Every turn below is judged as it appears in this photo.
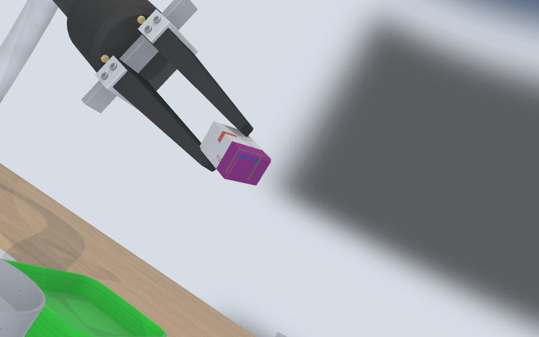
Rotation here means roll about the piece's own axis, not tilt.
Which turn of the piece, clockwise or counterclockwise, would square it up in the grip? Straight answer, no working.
clockwise
